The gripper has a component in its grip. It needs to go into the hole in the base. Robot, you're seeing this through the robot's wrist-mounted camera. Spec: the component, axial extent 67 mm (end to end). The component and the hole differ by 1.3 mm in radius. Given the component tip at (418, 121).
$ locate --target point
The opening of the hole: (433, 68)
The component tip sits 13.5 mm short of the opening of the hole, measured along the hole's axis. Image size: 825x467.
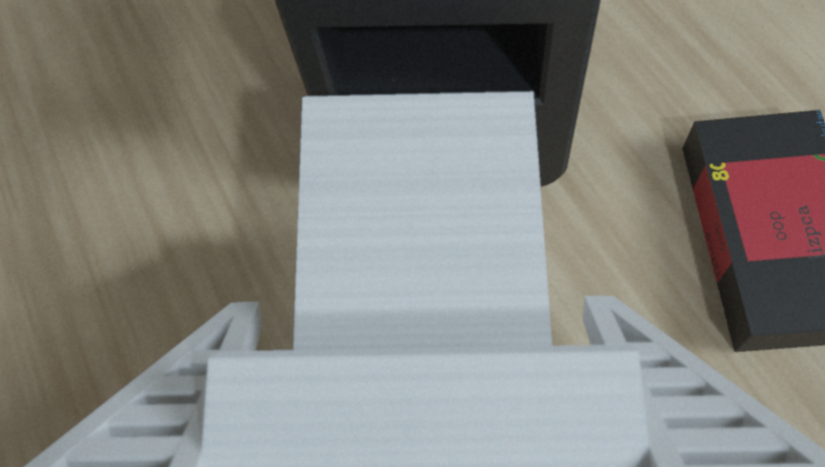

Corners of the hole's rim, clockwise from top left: (315, 30), (547, 26), (539, 102), (336, 103)
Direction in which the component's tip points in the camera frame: [-0.01, -0.95, 0.32]
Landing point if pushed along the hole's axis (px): (421, 62)
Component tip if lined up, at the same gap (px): (430, 126)
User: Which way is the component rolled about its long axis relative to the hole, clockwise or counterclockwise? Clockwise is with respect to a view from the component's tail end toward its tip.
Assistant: Clockwise
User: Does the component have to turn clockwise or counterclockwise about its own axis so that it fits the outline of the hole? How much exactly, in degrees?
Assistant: Counterclockwise, 4°
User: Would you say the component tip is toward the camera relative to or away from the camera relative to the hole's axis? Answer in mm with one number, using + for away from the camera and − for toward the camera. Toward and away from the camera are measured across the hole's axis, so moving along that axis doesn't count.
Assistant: -2
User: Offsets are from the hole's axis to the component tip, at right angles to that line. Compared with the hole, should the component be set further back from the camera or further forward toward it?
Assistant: Further back
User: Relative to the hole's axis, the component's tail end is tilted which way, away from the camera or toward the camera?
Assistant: Away
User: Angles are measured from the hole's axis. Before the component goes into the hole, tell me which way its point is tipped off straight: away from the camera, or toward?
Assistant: Toward
